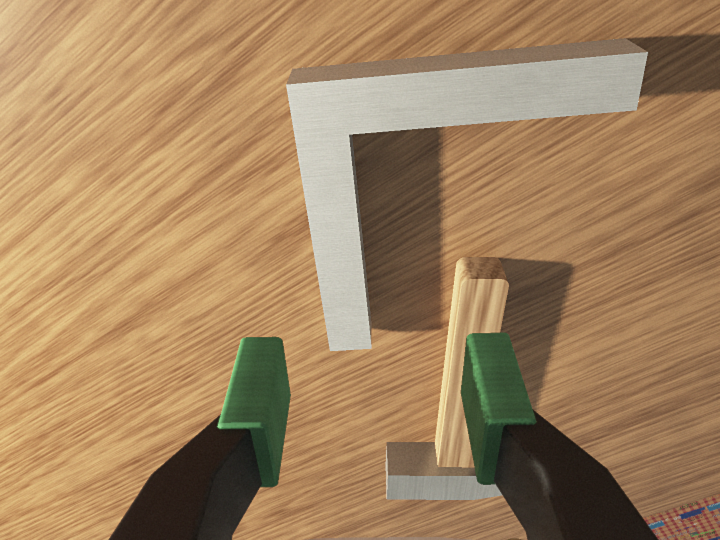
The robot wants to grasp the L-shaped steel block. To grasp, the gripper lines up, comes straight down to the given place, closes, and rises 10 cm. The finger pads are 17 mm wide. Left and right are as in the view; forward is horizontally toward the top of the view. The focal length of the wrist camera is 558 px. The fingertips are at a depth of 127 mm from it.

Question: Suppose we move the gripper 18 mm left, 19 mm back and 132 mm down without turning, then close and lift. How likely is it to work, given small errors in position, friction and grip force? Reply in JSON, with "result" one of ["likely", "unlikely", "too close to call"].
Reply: {"result": "too close to call"}

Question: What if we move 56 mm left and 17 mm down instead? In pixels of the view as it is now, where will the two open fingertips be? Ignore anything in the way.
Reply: (76, 319) and (232, 316)

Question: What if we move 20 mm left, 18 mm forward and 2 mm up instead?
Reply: (184, 312) and (376, 308)

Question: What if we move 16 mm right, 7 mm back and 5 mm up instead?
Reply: (359, 406) and (535, 403)

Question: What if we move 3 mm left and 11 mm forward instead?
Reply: (267, 332) and (452, 329)

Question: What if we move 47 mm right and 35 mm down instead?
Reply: (470, 278) and (614, 275)

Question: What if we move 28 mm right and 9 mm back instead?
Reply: (407, 394) and (577, 392)

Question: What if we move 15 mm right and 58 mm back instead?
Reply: (355, 510) and (494, 509)

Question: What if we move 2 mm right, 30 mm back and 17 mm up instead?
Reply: (297, 510) and (468, 508)
